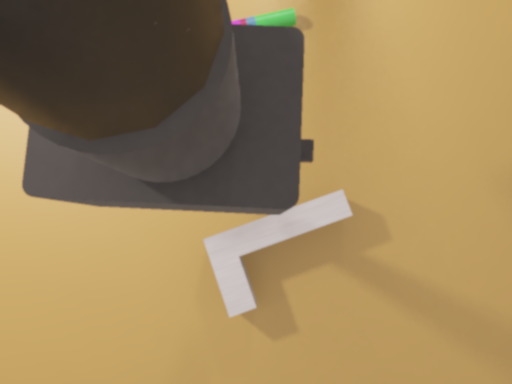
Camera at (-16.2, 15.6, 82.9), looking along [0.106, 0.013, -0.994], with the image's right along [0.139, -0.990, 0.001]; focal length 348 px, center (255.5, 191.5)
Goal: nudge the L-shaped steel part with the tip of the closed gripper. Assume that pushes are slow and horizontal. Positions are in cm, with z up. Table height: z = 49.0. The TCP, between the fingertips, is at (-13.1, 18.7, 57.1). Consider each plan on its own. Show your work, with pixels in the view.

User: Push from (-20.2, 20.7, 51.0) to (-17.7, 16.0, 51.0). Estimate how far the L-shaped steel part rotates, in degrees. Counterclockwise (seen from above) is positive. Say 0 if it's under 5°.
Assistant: Center of mass: (266, 241)
Path: (193, 265) to (248, 245)
Looking along the push, its line passes 0.2 cm left of the center of mass.
That leaves almost no lever to turn it.
Answer: 0

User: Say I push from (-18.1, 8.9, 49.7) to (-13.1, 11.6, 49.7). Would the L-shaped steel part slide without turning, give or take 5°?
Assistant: Center of mass: (266, 241)
Path: (323, 259) to (301, 202)
Looking along the push, its line passes 4.5 cm right of the center of mass.
Pushing on the right turns it counterclockwise.
Answer: No.

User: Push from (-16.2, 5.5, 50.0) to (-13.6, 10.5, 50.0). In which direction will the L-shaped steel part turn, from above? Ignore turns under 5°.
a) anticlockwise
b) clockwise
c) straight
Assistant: Center of mass: (266, 241)
Path: (362, 244) to (313, 209)
Looking along the push, its line passes 5.0 cm right of the center of mass.
Pushing on the right turns it counterclockwise.
Answer: a

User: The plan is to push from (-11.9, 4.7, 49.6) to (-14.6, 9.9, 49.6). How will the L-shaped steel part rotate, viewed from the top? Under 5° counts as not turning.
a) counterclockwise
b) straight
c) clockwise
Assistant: Center of mass: (266, 241)
Path: (374, 200) to (317, 221)
Looking along the push, its line passes 0.1 cm right of the center of mass.
That leaves almost no lever to turn it.
Answer: b

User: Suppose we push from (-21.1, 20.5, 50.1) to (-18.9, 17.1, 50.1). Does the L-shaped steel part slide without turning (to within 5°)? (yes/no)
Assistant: Center of mass: (266, 241)
Path: (196, 275) to (235, 256)
The line of the push goes through the center of mass.
That leaves almost no lever to turn it.
Answer: yes
